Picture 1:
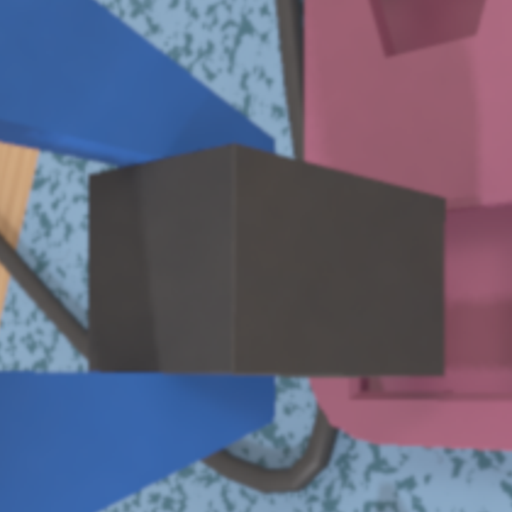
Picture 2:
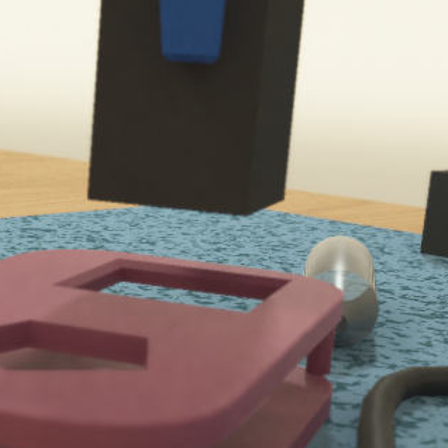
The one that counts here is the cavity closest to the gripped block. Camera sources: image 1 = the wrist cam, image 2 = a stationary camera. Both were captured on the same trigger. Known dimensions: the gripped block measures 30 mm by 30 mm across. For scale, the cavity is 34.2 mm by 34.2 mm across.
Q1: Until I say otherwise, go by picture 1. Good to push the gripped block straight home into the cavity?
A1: Yes. It's lined up and straight, so push it straight in.
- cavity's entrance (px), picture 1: [428, 301]
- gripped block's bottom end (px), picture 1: [373, 292]
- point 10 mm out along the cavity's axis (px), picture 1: [398, 297]
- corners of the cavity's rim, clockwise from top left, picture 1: [355, 219], [511, 199], [510, 392], [355, 391]
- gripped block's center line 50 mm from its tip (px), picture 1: [165, 267]
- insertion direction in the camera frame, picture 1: [0.66, 0.00, 0.75]
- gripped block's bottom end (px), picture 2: [188, 200]
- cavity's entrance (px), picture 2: [176, 282]
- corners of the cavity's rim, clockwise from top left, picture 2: [61, 285], [122, 260], [283, 280], [240, 309]
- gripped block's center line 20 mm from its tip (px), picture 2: [197, 93]
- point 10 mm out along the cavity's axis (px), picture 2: [180, 231]
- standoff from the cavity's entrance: 16 mm
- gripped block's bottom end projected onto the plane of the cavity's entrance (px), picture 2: [181, 283]
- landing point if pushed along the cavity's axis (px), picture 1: [423, 298]
